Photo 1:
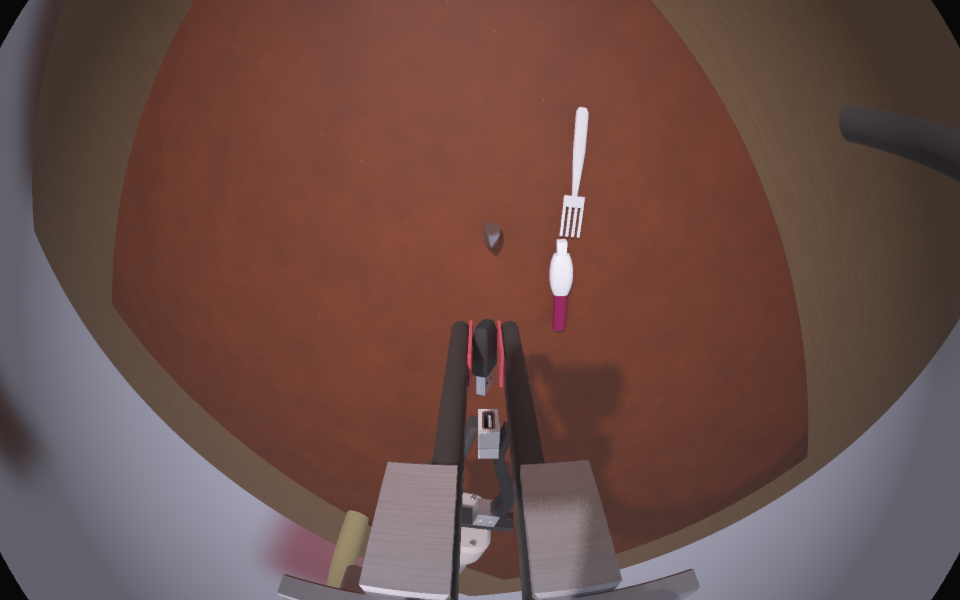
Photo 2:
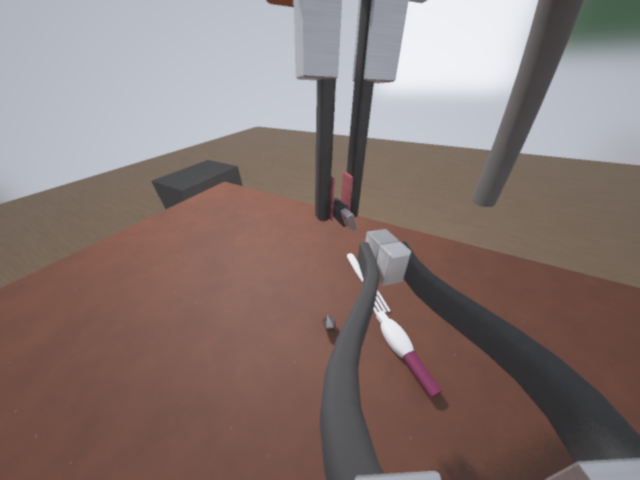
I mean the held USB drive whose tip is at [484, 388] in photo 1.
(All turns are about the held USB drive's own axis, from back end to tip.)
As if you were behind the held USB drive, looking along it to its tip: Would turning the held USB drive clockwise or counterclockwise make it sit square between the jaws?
Counterclockwise
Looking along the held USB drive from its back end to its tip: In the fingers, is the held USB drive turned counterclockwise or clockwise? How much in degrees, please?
22° clockwise
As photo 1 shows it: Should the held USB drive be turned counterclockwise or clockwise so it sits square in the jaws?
Counterclockwise
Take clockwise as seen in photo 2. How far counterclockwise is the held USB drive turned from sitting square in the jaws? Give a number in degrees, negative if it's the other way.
22
